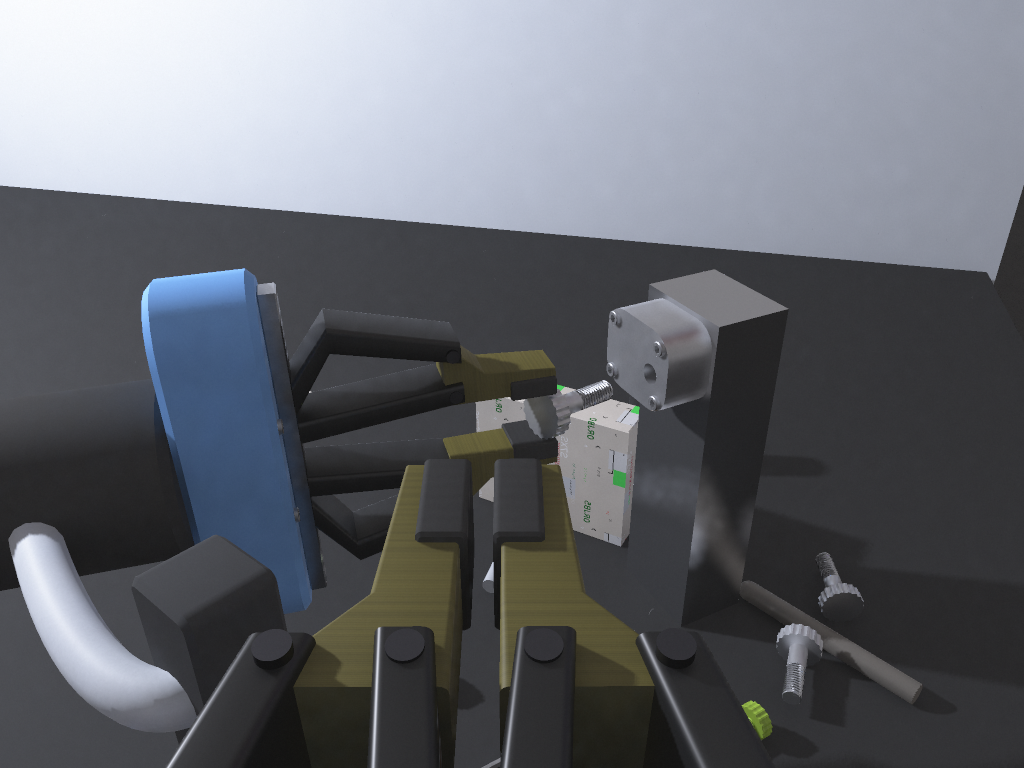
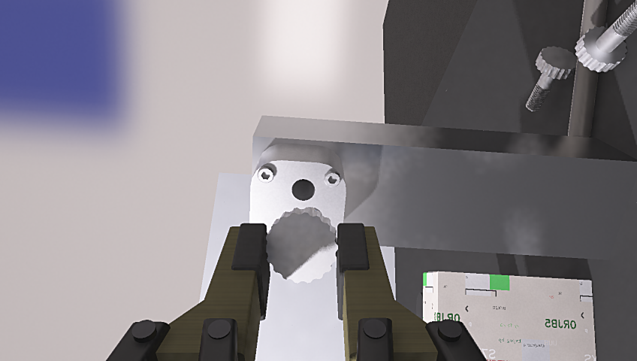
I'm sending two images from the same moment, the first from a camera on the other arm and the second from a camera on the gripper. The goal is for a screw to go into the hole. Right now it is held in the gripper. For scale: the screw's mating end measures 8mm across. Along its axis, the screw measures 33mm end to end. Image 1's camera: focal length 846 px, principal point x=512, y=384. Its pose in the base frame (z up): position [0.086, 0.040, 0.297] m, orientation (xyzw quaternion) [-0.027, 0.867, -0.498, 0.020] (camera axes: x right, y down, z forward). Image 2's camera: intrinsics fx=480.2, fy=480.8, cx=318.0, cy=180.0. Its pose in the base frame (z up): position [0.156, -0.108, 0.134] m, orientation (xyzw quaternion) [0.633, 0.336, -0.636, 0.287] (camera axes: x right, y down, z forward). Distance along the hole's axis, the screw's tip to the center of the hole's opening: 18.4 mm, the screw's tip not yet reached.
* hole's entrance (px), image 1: x=649, y=374
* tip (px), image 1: x=606, y=390
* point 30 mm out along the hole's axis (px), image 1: x=583, y=392
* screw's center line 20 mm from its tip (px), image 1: x=567, y=404
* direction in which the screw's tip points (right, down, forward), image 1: [0.77, -0.26, 0.58]
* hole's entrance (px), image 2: x=303, y=190
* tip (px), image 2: x=311, y=218
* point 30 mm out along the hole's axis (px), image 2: x=300, y=228
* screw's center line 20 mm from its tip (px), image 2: x=305, y=234
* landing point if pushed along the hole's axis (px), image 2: x=311, y=195
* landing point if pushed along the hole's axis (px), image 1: x=646, y=378

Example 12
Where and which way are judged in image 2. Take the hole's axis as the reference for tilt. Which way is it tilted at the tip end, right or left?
right

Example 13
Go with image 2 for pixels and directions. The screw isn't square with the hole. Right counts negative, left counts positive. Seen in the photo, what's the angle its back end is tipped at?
4°

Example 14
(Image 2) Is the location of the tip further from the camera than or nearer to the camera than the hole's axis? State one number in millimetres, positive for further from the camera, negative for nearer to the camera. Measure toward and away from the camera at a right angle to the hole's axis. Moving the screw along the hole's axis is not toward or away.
2

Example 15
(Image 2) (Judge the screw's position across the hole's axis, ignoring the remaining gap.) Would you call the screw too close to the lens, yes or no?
No

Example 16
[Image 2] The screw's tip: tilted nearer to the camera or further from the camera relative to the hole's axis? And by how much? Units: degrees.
12 degrees further

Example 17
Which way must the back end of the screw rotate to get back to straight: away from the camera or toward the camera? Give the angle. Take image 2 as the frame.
Away from the camera, 12°
